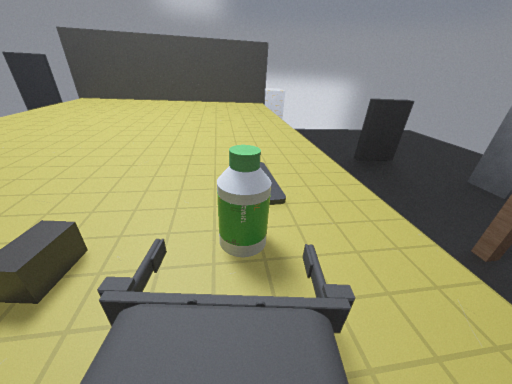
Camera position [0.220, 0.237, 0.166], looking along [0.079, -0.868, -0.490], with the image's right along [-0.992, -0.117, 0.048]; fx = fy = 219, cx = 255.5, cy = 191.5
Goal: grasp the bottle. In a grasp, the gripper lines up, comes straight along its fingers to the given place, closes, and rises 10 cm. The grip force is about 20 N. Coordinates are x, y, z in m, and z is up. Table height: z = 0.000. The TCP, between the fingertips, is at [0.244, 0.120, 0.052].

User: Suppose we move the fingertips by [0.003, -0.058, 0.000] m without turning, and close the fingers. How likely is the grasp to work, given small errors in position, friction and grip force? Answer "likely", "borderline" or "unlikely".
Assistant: borderline
